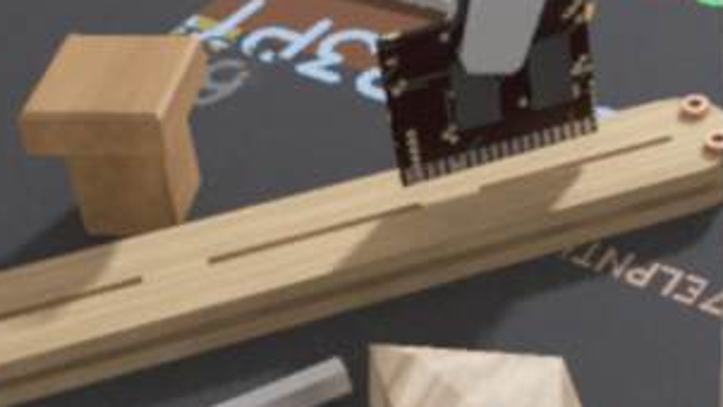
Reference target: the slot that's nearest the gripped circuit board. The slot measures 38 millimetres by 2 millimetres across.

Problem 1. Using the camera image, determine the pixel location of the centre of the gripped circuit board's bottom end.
[501, 158]
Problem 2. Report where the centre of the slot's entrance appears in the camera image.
[577, 163]
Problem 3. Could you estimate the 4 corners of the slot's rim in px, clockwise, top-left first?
[477, 186], [669, 134], [673, 141], [480, 192]
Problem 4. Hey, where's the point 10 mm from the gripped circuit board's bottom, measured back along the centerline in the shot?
[495, 115]
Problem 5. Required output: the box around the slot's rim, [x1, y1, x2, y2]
[477, 134, 673, 192]
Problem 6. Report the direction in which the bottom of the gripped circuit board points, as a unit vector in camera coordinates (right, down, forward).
[0.04, 0.84, 0.54]
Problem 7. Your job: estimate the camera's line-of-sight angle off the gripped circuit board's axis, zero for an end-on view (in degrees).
52
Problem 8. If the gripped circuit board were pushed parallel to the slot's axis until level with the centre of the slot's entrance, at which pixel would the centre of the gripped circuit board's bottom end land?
[503, 173]
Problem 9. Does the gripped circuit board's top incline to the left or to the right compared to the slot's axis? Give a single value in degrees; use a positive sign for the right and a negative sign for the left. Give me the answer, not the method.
-2
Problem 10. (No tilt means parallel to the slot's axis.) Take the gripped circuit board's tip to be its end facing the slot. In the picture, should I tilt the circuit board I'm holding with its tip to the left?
Yes
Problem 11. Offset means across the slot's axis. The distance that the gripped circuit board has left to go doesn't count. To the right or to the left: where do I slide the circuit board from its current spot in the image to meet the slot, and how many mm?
To the right, 13.9 mm
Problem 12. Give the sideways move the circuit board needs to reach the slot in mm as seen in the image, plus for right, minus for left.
+13.9 mm
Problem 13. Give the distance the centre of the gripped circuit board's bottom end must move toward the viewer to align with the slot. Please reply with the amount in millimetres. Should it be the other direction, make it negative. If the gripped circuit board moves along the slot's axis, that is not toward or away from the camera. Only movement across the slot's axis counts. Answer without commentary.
-0.9
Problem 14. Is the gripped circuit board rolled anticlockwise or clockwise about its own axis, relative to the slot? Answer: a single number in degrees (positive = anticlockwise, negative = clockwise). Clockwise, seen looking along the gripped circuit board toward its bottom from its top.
0
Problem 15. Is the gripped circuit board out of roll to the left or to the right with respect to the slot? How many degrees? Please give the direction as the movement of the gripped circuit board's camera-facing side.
0°
